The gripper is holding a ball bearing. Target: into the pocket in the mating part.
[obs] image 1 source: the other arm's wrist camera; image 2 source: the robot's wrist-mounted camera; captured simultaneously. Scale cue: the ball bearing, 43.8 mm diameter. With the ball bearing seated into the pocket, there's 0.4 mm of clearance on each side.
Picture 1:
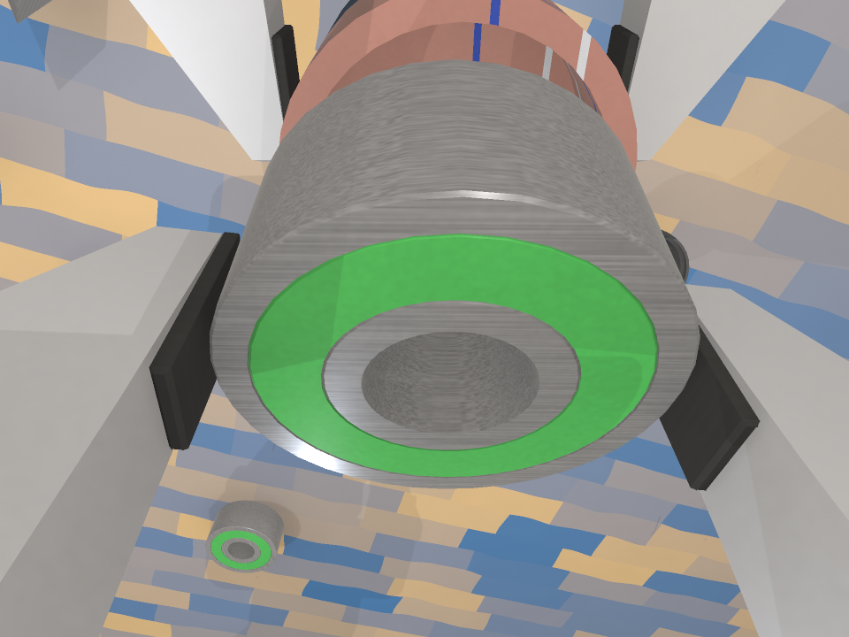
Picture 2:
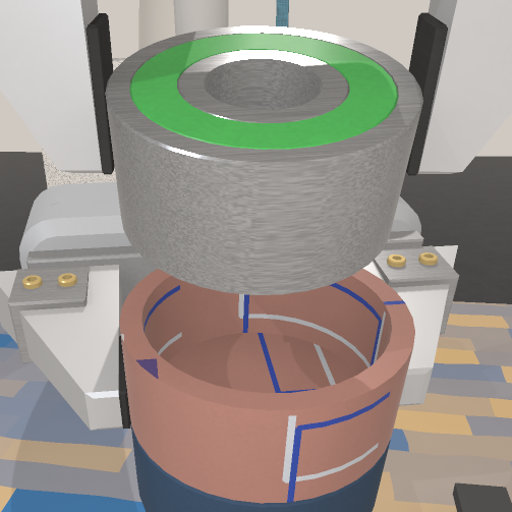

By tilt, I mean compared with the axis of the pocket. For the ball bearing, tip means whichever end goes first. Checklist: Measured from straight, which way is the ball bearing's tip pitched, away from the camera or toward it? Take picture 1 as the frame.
The tip is pitched 9° toward the camera.

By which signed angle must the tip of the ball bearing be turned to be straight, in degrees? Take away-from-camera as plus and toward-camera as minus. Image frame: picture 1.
+9°

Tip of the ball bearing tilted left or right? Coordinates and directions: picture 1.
Right

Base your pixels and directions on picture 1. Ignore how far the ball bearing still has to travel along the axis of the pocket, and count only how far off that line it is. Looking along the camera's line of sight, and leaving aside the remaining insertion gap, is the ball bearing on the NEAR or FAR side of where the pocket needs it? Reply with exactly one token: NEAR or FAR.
NEAR

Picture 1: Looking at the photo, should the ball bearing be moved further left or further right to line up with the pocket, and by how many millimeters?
Further right, 2.1 mm
